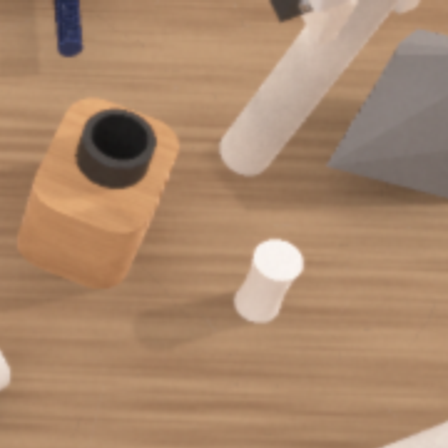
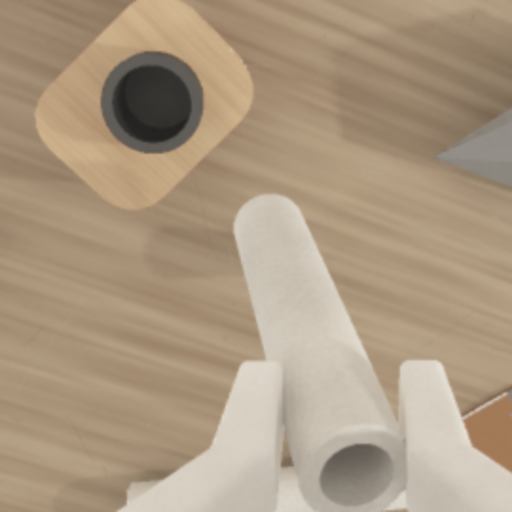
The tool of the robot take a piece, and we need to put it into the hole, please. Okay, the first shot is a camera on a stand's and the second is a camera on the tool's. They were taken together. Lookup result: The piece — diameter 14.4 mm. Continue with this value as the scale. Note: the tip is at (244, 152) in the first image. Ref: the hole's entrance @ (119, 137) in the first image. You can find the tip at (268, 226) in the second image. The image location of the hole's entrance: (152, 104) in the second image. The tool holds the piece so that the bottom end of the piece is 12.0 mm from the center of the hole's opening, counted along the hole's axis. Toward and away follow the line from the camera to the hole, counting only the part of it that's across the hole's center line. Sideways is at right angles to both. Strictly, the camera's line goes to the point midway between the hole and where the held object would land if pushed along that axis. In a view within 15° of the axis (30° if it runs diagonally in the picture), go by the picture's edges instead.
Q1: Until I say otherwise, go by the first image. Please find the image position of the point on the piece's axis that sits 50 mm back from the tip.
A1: (326, 46)
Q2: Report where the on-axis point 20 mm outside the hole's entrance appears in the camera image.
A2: (135, 90)
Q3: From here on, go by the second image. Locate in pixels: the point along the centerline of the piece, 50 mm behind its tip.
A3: (312, 348)
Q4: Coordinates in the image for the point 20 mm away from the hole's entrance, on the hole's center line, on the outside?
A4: (143, 115)
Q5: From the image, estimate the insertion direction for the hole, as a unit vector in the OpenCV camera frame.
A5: [-0.13, -0.24, 0.96]
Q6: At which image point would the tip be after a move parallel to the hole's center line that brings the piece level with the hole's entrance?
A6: (266, 213)
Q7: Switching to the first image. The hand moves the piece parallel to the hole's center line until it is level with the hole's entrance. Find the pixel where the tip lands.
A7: (232, 179)
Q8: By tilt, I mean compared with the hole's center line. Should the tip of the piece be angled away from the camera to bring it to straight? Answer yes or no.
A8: no
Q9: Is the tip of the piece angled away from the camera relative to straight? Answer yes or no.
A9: yes
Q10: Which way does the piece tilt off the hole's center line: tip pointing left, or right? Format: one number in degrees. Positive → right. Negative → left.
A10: -9
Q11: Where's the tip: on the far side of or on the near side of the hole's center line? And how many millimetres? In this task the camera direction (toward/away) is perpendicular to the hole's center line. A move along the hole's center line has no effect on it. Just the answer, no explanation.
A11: Near side, 1.2 mm
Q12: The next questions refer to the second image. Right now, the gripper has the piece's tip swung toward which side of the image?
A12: Left
